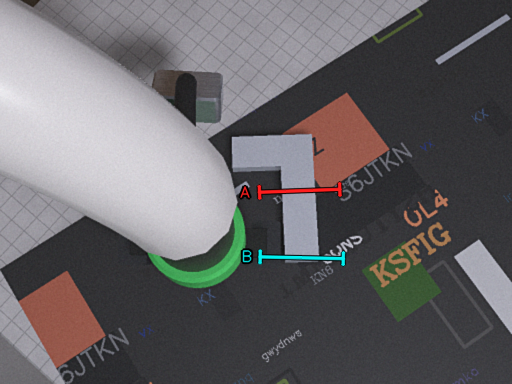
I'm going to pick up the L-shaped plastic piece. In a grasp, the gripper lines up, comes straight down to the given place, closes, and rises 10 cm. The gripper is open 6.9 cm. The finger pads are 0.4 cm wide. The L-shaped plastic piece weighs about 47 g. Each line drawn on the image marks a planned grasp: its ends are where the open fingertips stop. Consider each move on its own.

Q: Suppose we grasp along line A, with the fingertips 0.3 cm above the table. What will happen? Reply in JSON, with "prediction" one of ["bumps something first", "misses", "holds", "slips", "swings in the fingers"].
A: {"prediction": "holds"}

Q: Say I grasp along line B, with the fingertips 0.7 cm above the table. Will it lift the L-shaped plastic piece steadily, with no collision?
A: Yes.
